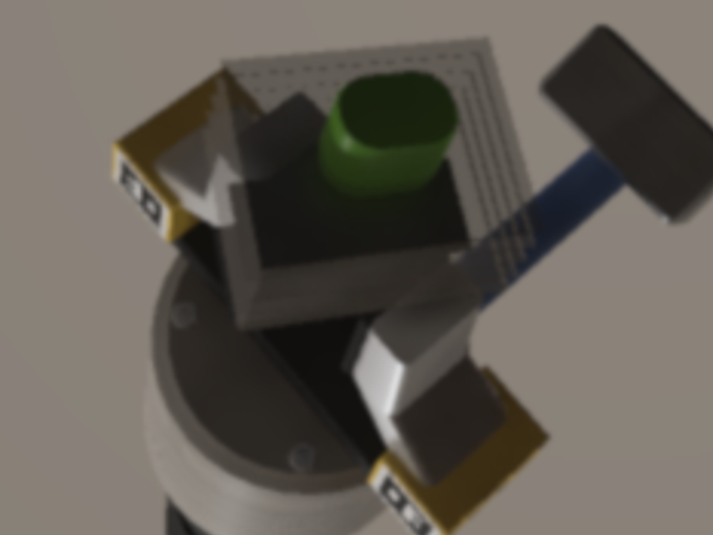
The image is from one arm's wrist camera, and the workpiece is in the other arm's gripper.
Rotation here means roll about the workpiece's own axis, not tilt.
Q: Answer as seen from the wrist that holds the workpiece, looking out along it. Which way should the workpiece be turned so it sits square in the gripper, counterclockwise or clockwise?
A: clockwise
